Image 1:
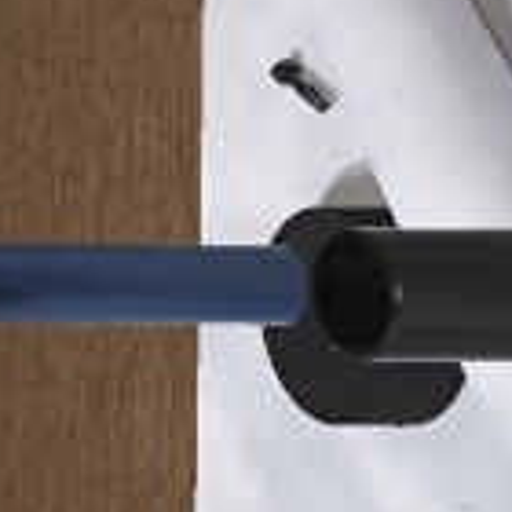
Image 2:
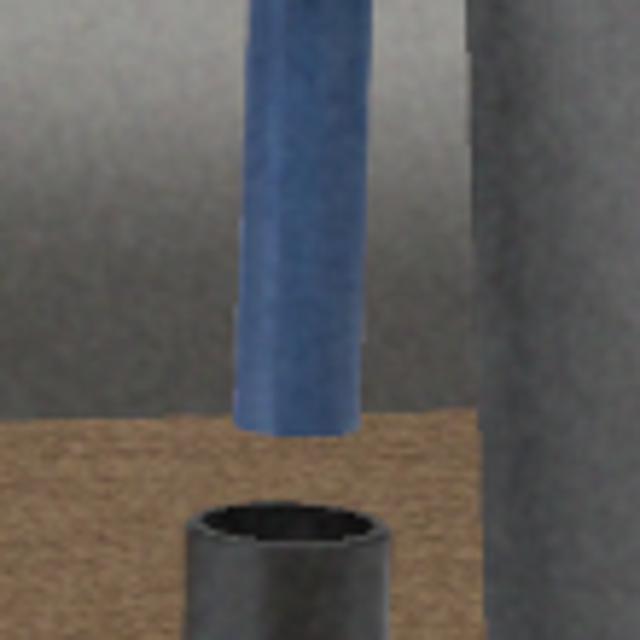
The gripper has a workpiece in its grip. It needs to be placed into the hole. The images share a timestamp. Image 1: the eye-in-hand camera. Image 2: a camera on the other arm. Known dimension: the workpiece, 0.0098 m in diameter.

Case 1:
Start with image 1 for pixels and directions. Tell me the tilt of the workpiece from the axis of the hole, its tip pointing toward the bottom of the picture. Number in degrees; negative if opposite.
0

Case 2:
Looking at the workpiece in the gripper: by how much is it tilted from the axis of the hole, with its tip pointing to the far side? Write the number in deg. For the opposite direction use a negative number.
0
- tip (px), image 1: (282, 284)
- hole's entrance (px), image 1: (350, 293)
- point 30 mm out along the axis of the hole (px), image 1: (103, 292)
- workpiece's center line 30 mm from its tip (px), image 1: (40, 282)
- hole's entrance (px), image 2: (288, 522)
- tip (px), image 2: (296, 424)
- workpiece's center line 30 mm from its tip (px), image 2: (309, 39)
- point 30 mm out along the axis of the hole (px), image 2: (299, 135)
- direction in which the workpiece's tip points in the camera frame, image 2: [-0.03, 1.00, 0.02]
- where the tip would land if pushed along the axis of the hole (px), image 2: (293, 518)
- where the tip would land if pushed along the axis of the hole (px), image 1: (342, 284)
